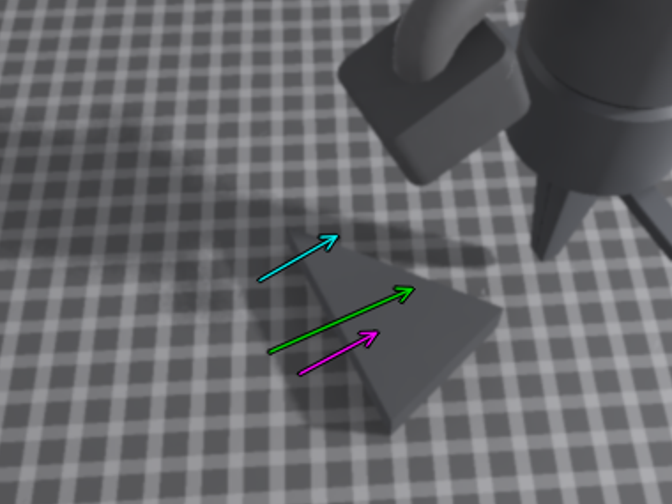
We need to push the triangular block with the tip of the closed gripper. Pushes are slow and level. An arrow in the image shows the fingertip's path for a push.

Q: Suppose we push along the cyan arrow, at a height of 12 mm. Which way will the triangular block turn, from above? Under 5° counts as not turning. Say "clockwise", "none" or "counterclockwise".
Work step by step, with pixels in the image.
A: The push goes from (259, 280) to (336, 236).
In the image, it goes mostly right.
The center of mass is at (391, 323).
The push's line passes above the center of mass.
Pushing right, above the center of mass, turns it clockwise.
Answer: clockwise
